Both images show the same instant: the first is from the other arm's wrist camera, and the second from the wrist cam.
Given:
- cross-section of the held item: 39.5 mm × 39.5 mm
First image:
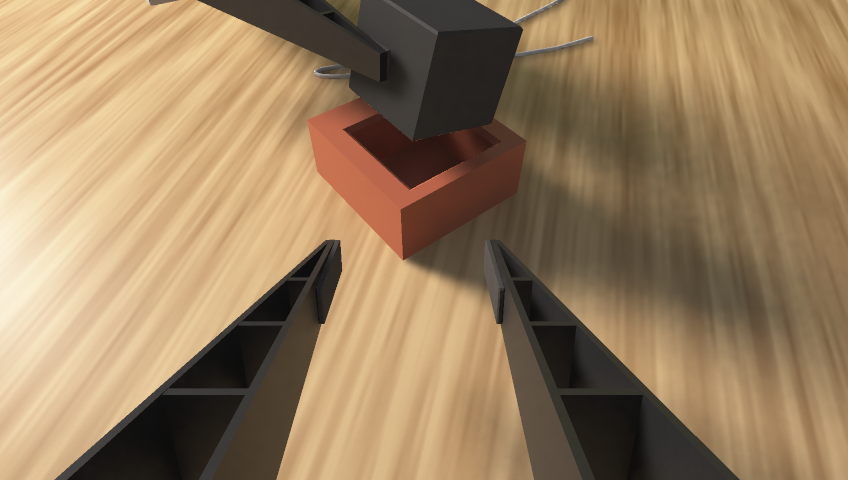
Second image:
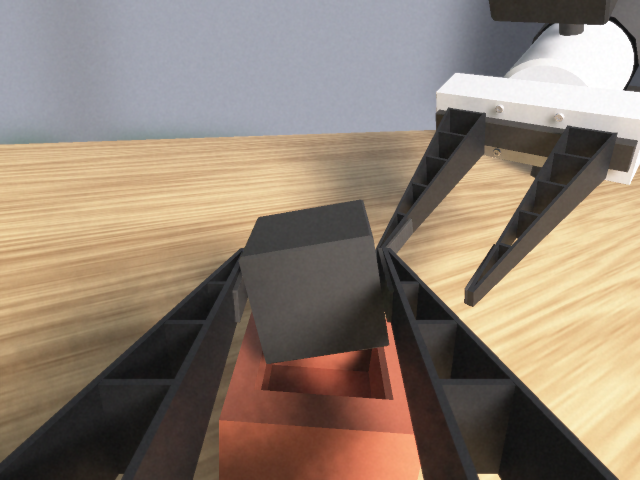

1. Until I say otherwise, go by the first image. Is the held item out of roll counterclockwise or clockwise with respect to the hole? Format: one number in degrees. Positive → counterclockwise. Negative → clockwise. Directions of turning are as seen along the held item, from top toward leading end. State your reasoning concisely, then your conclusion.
Across its leading end, its midline runs from (391, 84) to (452, 132)
Matched to the hole, that would run from (391, 84) to (452, 132)
So it's rolled about 0°
=> 0

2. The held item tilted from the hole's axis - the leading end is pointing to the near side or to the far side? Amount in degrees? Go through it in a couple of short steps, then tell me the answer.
If it were straight, the held item would be seen about 55° from end-on
It's seen about 64° from end-on
Its top leans 64 - 55 = 9° to the far side, so its leading end points to the near side
=> near side, 9°
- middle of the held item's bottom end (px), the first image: (420, 107)
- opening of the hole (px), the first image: (421, 135)
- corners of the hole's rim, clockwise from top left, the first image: (349, 129), (429, 93), (494, 141), (411, 185)
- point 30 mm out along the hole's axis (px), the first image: (420, 67)
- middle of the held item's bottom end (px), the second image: (327, 324)
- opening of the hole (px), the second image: (324, 353)
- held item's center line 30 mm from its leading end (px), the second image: (311, 246)
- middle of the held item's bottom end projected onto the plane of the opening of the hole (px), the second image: (324, 354)
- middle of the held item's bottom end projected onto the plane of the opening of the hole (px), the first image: (420, 134)
